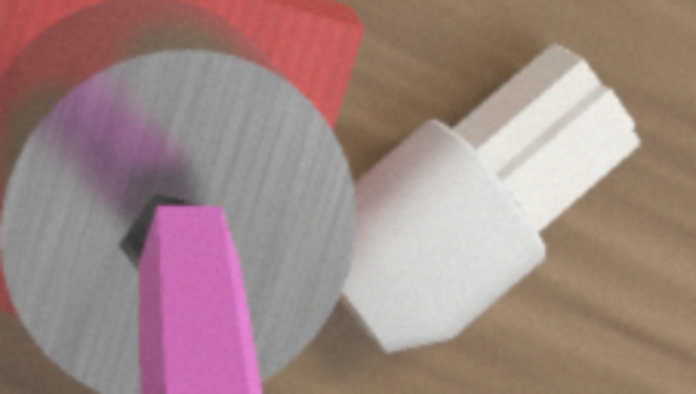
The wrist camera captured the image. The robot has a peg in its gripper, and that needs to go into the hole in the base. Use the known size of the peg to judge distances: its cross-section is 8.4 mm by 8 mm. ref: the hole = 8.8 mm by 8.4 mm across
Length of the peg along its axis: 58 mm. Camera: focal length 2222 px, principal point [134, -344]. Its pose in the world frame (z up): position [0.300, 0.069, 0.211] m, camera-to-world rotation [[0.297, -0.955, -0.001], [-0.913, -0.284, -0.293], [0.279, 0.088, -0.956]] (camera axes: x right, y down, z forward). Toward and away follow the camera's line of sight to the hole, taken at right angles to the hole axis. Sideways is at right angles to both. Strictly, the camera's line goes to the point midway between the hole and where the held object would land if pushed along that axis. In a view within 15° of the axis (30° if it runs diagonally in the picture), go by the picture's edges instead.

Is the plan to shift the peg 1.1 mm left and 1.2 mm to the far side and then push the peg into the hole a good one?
No. Tilt the peg's rear end 6° right and 7° to the far side, pivoting on its tip. Turn it 17° clockwise, as seen from its rear end. Then make that move, and guide it straight in.
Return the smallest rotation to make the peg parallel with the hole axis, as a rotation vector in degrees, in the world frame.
[9, 0, 0]
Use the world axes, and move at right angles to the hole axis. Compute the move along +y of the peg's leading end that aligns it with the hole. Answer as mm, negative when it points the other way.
-0.2
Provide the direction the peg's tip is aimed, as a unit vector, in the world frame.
[0.00, -0.29, -0.96]
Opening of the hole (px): [171, 242]
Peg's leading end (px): [189, 248]
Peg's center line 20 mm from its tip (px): [195, 320]
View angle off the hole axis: 20°
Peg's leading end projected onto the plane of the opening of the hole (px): [175, 223]
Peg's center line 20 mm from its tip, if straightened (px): [237, 332]
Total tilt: 9°
